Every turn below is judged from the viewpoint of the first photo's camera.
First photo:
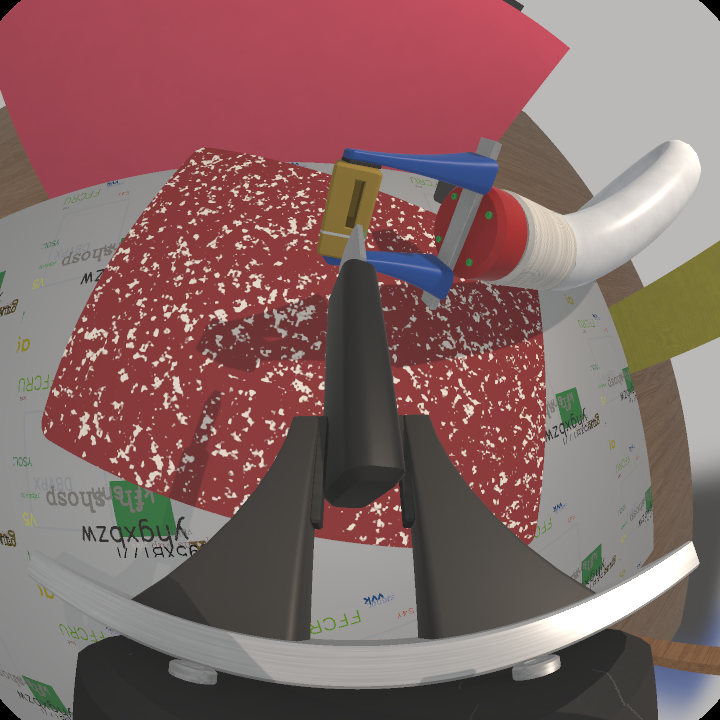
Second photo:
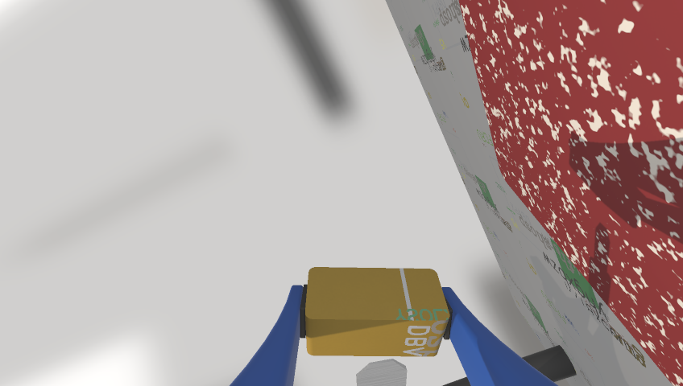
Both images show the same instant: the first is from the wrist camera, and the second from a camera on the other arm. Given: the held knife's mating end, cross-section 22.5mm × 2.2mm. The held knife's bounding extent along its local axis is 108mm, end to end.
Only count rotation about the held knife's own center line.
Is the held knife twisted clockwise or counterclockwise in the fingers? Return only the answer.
Clockwise
